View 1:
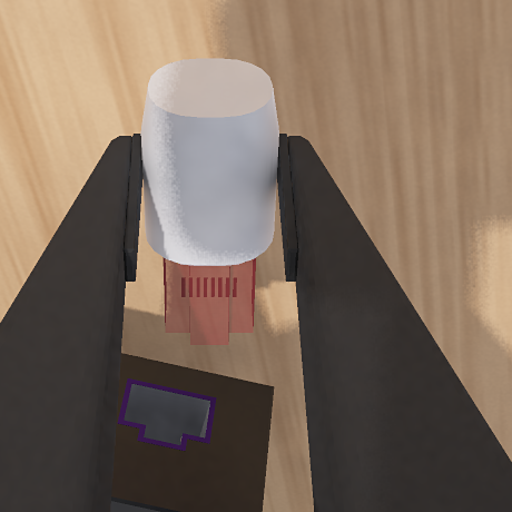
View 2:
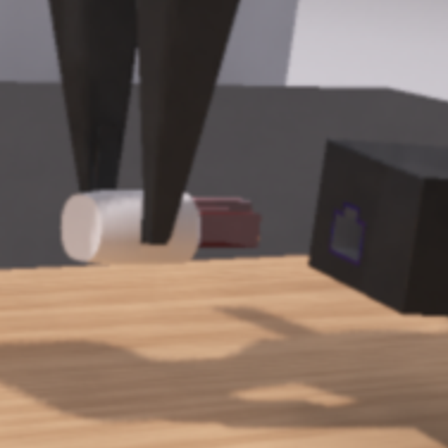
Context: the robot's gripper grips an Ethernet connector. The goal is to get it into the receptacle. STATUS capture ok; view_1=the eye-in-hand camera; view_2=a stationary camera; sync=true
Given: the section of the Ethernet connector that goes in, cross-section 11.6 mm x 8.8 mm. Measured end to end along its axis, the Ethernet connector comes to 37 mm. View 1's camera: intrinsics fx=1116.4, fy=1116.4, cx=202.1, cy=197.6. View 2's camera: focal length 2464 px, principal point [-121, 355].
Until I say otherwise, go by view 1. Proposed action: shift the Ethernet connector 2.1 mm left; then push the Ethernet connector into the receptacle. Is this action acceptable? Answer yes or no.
No. Tilt the Ethernet connector's rear end 11° right, pivoting on its tip. Turn it 7° clockwise, as seen from its rear end. Then make that move, and slide it straight in.
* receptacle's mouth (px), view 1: [167, 410]
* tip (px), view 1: [209, 316]
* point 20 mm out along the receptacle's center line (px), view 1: [192, 318]
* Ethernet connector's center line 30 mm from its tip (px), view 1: [210, 134]
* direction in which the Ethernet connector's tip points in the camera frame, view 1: [0.00, 0.78, 0.63]
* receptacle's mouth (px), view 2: [347, 237]
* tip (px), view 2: [243, 228]
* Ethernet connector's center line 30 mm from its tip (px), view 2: [111, 227]
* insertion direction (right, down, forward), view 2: [0.96, 0.04, 0.28]
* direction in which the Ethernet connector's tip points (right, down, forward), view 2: [0.89, -0.02, 0.45]
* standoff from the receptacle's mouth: 21.3 mm
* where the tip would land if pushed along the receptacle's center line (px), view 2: [342, 233]
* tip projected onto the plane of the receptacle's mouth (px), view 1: [181, 414]
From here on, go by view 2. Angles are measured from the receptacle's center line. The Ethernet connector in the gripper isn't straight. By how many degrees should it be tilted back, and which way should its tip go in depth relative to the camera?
11°, tip toward the camera
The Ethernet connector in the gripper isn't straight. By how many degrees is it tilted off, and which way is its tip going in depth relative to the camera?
11°, tip away from the camera
